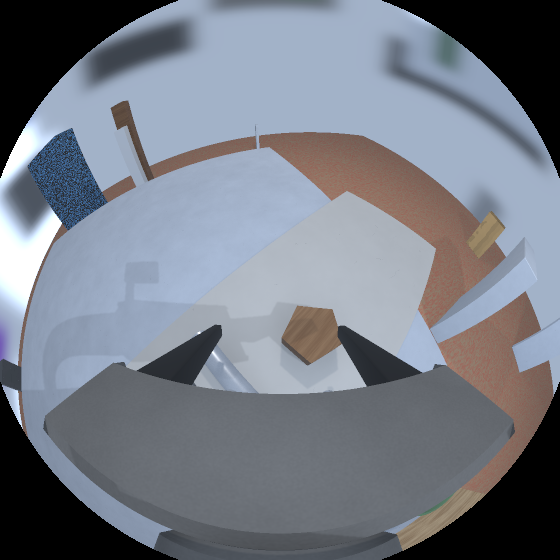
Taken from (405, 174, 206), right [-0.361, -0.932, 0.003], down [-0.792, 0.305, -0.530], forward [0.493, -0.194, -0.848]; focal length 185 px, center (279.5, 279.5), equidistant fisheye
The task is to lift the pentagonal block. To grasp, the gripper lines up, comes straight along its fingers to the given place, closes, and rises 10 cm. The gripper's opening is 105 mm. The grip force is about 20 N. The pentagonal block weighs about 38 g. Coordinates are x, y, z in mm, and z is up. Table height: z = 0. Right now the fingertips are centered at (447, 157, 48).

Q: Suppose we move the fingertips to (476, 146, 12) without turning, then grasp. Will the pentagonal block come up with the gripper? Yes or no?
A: No
